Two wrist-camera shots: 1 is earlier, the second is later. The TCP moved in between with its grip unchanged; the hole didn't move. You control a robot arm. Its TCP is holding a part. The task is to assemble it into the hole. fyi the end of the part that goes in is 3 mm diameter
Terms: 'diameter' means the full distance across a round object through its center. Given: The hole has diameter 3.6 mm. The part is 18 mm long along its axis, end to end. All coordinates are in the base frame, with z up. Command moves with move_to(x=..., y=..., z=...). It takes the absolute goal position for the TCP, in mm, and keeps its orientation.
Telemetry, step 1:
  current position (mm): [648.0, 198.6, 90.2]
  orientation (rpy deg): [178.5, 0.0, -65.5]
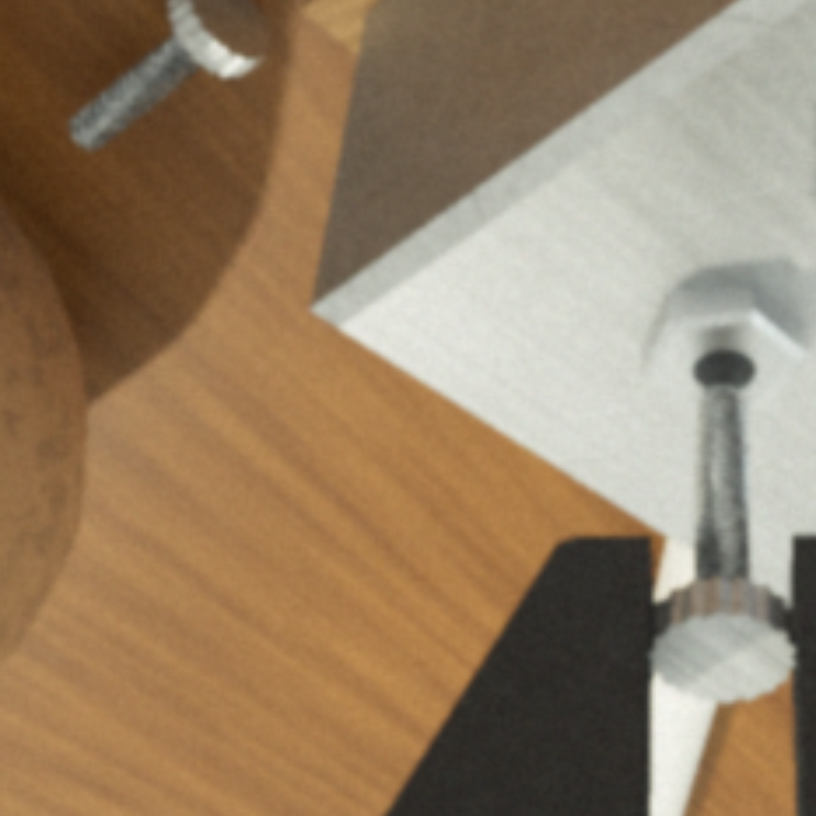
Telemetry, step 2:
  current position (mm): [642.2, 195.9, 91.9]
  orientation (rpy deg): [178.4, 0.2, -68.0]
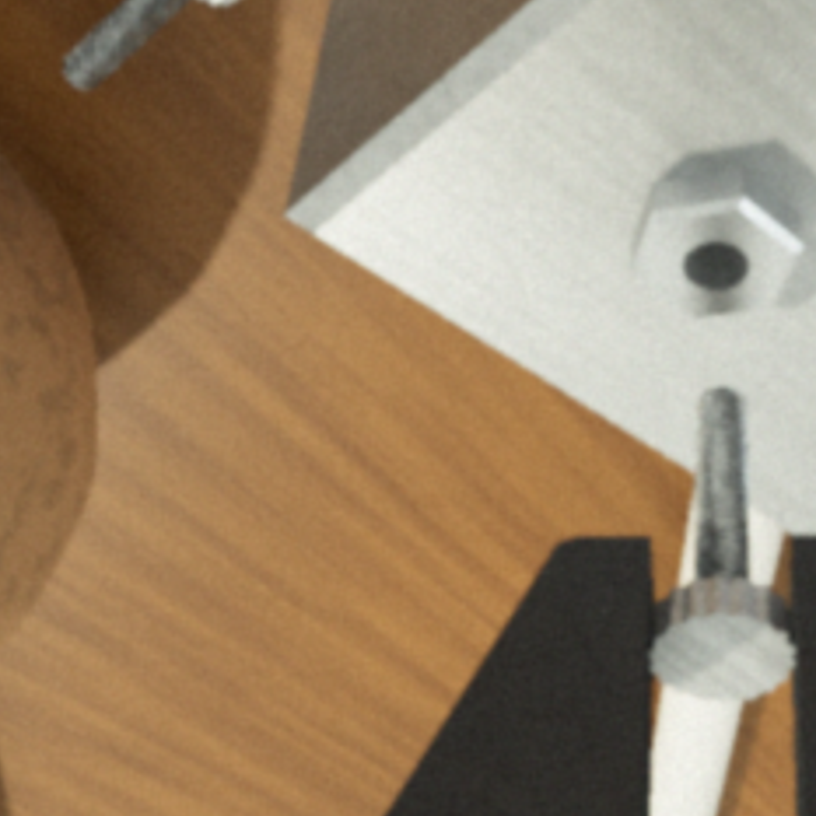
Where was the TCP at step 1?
[648.0, 198.6, 90.2]

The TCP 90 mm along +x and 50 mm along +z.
move_to(x=732.2, y=195.9, z=141.9)

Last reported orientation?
[178.4, 0.2, -68.0]
